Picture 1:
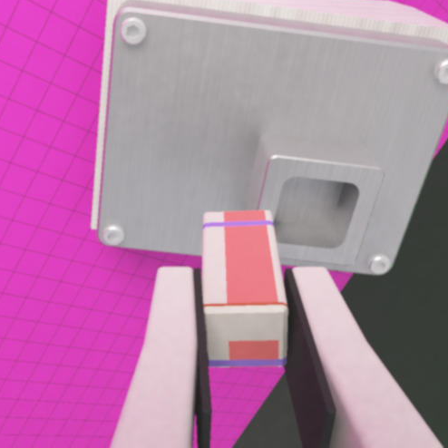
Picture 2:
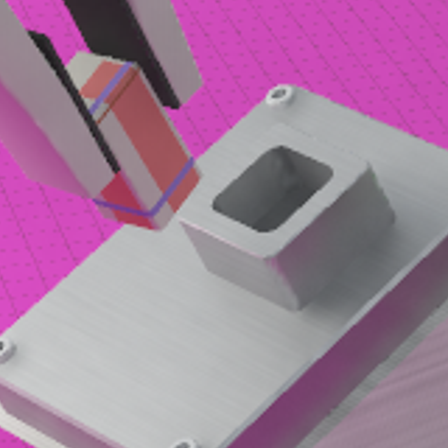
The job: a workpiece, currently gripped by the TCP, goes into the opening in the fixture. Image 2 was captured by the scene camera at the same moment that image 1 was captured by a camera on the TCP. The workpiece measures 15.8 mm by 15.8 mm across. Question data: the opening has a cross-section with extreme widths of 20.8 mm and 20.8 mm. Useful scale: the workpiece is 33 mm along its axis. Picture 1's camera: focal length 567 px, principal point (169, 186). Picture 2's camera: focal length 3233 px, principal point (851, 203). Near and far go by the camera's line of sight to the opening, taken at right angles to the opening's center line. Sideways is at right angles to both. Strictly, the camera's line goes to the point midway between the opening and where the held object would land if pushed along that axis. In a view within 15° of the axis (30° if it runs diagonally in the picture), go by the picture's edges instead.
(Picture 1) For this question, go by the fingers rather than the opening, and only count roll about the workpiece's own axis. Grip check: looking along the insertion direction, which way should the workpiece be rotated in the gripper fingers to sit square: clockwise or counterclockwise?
Clockwise
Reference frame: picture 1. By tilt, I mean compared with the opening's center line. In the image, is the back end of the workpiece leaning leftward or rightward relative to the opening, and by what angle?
Leftward, 4.2°
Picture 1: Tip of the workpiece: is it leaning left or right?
Right.
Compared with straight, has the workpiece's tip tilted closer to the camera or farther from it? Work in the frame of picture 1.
Closer to the camera.
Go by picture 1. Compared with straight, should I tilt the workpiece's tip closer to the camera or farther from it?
Farther from the camera.
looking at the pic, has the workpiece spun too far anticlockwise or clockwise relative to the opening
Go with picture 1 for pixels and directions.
anticlockwise
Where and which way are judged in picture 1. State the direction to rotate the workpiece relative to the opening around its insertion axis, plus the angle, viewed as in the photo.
clockwise, 12.0°
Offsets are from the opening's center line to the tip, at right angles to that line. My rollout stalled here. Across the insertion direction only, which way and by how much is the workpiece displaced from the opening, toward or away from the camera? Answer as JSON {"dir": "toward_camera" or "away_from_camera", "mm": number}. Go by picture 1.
{"dir": "toward_camera", "mm": 11.4}
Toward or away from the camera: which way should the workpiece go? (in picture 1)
Away from the camera
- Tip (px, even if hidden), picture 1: (237, 237)
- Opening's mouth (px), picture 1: (314, 213)
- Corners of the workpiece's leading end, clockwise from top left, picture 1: (206, 213), (267, 211), (267, 259), (209, 261)
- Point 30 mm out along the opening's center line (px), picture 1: (344, 281)
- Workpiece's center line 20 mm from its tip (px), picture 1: (241, 293)
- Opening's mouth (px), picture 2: (272, 188)
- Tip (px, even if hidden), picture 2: (154, 198)
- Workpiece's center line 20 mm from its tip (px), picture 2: (113, 130)
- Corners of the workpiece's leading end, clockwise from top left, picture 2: (146, 166), (201, 178), (162, 231), (108, 217)
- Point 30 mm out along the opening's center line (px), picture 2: (215, 81)
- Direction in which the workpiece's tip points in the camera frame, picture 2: [0.24, 0.65, 0.72]
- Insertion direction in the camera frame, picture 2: [0.26, 0.71, 0.66]
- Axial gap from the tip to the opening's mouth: 17.8 mm
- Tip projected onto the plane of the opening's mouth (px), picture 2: (189, 260)
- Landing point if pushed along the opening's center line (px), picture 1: (230, 201)
